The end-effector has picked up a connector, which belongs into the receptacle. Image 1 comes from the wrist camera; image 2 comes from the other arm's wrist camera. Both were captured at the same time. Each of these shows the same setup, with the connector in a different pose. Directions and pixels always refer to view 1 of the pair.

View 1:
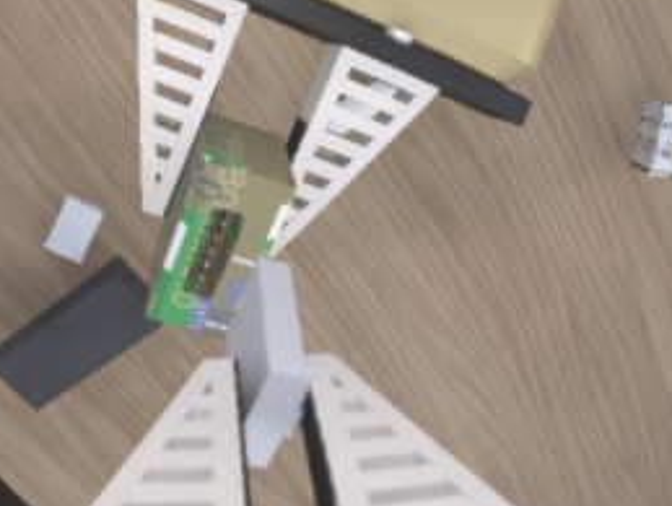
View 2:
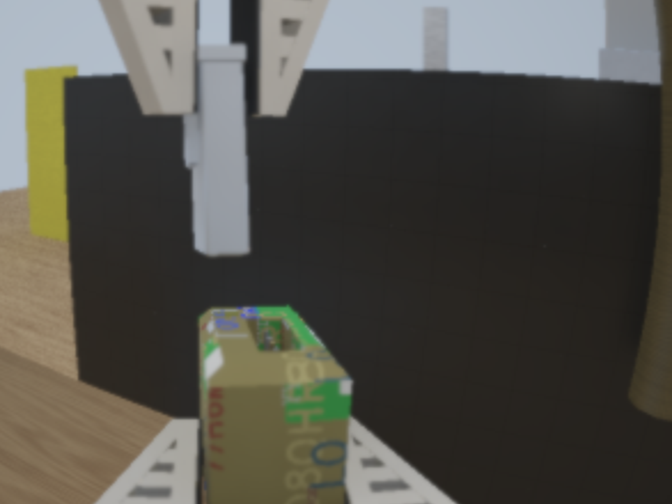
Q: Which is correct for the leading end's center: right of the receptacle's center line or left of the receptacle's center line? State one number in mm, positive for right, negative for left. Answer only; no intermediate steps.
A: 7.1

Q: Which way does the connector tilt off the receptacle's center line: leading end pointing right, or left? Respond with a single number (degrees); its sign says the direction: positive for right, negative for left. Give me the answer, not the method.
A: 1

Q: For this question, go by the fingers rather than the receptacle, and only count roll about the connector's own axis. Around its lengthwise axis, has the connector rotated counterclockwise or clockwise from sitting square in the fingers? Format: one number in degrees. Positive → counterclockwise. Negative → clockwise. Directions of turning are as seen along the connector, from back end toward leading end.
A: -17

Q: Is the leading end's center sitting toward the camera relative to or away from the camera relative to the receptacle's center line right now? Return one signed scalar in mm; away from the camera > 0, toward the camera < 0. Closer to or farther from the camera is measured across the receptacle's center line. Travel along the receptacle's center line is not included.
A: 2.6

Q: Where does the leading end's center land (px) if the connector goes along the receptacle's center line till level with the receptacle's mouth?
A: [252, 264]

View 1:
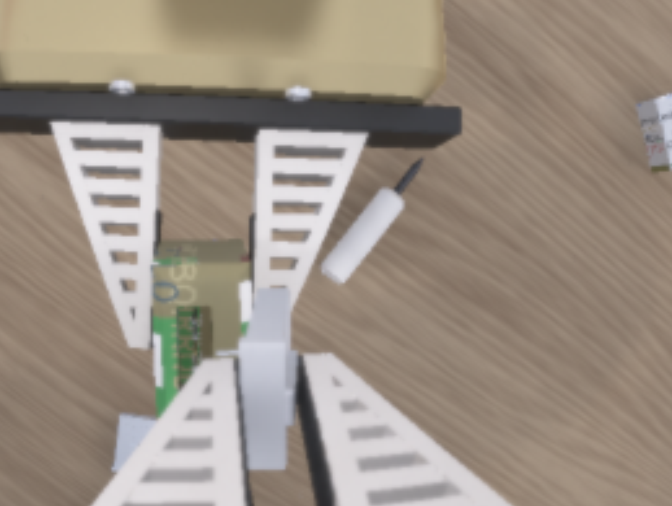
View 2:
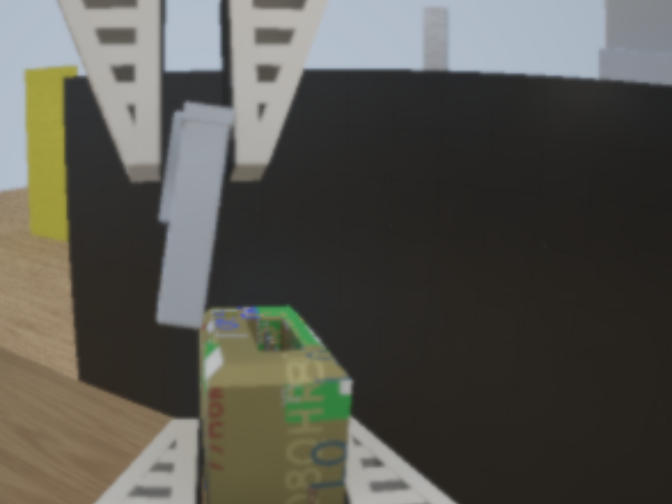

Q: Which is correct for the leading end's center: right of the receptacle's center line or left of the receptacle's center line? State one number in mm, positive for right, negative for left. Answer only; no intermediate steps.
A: 14.1

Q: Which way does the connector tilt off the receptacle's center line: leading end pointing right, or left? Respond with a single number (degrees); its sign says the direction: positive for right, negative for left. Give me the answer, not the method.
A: 9

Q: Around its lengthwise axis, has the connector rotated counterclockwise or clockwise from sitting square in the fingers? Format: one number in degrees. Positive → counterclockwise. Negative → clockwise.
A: 0

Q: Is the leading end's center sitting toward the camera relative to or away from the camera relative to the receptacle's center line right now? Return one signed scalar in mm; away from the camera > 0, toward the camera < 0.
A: -2.8

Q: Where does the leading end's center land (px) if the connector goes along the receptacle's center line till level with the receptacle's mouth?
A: [272, 330]

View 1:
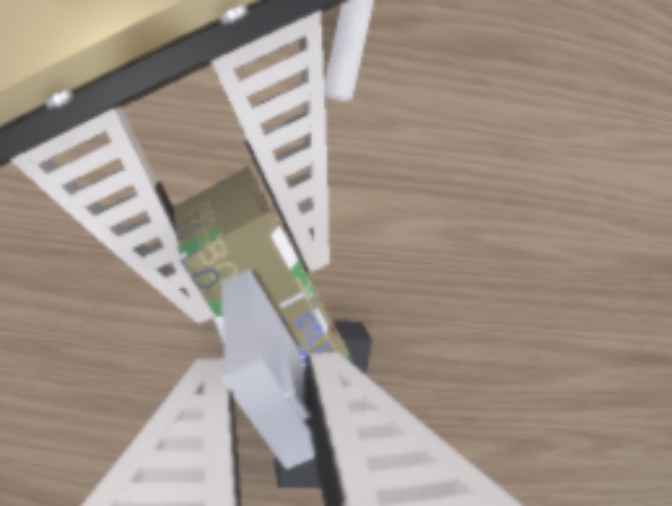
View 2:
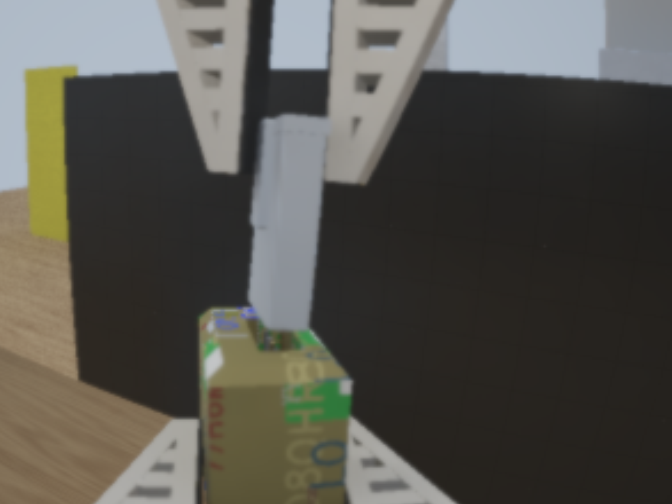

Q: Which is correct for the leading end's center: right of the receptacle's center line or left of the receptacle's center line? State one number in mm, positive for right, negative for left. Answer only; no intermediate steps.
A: -0.5

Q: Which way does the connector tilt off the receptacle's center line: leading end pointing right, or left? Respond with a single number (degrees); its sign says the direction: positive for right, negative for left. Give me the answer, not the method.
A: 5

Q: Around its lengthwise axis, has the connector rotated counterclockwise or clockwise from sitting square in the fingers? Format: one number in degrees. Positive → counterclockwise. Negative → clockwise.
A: 27

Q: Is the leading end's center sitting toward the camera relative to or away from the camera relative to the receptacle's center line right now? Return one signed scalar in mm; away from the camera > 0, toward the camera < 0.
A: -2.6

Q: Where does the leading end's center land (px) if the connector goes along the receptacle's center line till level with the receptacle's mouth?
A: [256, 306]
